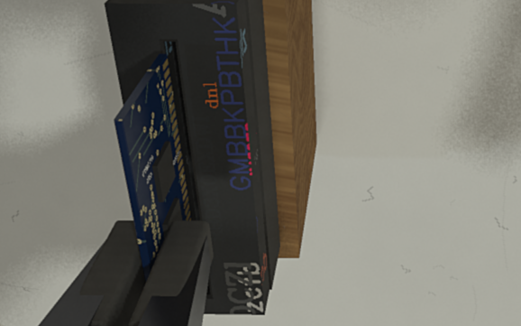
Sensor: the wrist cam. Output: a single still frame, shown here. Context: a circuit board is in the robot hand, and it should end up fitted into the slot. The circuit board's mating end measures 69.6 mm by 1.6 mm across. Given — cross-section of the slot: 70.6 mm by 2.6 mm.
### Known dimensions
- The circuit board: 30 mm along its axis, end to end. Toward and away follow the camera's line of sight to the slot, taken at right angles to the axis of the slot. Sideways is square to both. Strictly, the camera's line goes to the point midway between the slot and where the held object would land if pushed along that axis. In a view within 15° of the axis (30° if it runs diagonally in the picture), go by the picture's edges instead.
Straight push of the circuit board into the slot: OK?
Yes. It's lined up and straight, so slide it straight in.

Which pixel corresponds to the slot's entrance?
[188, 182]

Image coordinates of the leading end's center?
[184, 194]

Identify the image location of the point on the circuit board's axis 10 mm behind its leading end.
[173, 218]

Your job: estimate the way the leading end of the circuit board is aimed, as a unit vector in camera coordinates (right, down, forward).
[0.02, -0.52, 0.86]

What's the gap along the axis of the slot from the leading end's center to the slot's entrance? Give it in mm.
5 mm

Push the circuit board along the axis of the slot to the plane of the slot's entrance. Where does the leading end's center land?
[189, 182]
